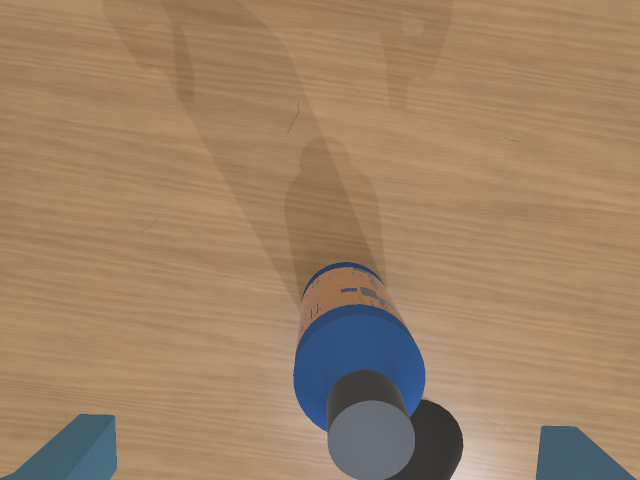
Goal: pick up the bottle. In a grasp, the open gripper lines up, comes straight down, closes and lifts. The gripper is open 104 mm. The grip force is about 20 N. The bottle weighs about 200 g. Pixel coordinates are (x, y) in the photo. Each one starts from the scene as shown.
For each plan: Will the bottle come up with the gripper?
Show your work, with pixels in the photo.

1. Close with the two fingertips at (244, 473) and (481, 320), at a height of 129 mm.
Way in: clear.
The fingers overlap it by 22 mm from their tips.
Width at the pads: 27 mm
Once gripped, the pads press on it head-on.
Weight: about 200 g
Center of mass: (352, 341), 4 mm horizontally from the middle of where it's gripped
The pads can hold that.
Answer: Yes

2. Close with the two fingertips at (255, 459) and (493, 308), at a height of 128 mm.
Way in: clear.
The fingers overlap it by 24 mm from their tips.
Width at the pads: 30 mm
Once gripped, the pads press on it head-on.
Weight: about 200 g
Center of mass: (352, 341), 5 mm horizontally from the middle of where it's gripped
The pads can hold that.
Answer: Yes
